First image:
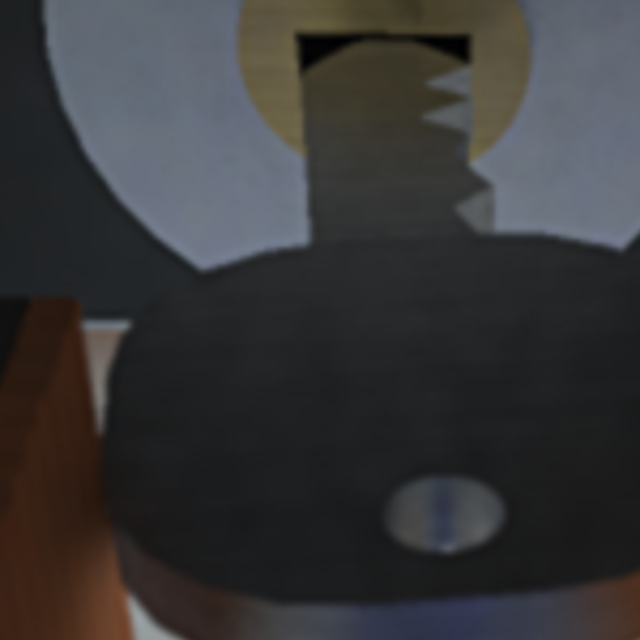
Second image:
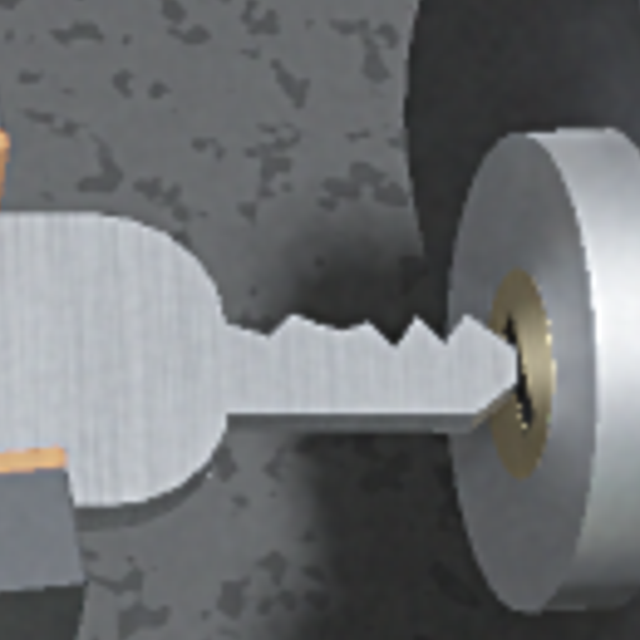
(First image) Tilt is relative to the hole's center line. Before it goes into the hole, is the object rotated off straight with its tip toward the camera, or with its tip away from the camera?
It's rotated with its tip away from the camera.
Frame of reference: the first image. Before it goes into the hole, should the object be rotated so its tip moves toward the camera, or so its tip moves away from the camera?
It should be rotated so its tip moves toward the camera.
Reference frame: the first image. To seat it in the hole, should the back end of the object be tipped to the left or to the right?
left
